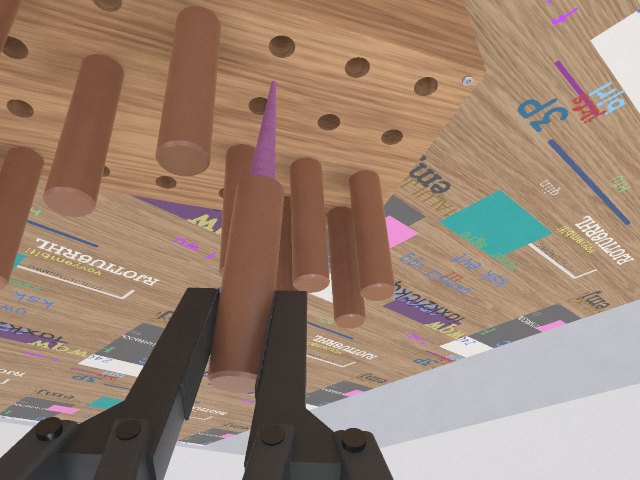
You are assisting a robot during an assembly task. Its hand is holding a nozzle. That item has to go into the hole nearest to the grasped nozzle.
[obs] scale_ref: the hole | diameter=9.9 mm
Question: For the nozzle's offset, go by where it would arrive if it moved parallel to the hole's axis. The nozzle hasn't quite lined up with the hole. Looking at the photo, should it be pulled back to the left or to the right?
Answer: It should be pulled back to the right.

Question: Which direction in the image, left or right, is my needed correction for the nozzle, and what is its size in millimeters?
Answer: Right, 3.2 mm

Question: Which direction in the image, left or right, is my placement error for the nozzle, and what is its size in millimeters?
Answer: Left, 3.2 mm

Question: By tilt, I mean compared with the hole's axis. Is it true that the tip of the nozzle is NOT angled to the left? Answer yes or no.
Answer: yes

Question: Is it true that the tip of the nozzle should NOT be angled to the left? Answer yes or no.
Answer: no

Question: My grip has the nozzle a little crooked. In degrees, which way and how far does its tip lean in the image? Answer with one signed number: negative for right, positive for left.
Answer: -5°

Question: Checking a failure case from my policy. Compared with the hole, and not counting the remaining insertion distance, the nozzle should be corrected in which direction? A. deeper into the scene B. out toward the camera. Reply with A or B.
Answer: B
